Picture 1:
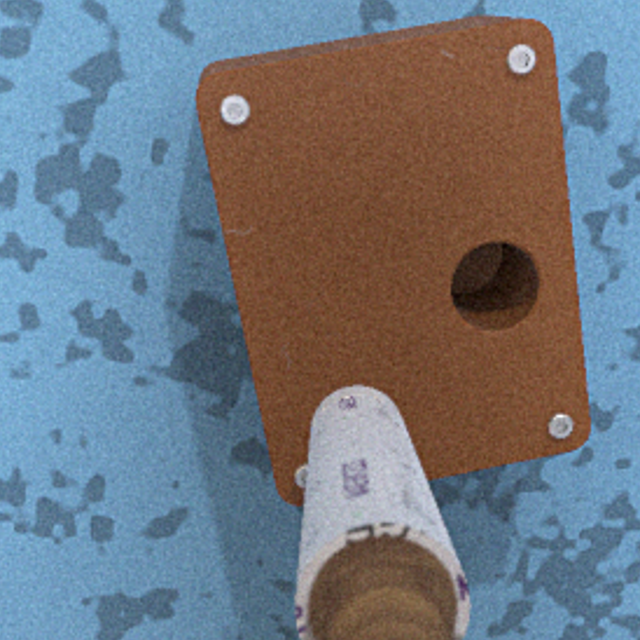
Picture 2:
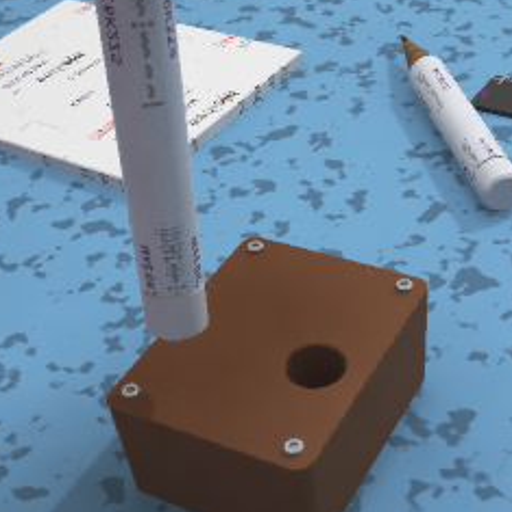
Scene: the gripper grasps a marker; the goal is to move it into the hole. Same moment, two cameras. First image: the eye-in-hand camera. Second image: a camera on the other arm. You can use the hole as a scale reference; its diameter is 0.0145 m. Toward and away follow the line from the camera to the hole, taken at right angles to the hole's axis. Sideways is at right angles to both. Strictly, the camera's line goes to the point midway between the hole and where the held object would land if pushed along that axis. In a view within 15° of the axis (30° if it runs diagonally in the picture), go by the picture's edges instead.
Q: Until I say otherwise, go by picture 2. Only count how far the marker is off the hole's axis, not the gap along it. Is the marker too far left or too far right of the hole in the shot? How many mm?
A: Left, 30 mm
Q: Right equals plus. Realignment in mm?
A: 30 mm
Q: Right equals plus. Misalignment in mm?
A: -30 mm
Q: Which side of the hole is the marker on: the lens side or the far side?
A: the far side
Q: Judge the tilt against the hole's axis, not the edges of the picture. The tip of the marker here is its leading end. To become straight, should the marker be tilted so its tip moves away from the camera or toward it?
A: It should be tilted so its tip moves away from the camera.
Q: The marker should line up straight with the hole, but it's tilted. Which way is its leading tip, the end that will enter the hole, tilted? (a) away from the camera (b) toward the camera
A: b
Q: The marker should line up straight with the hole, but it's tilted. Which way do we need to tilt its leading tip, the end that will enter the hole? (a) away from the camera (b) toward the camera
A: a
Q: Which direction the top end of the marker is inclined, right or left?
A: It is inclined to the right.
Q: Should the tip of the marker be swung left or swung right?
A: It should be swung right.
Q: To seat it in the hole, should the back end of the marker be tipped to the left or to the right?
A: left
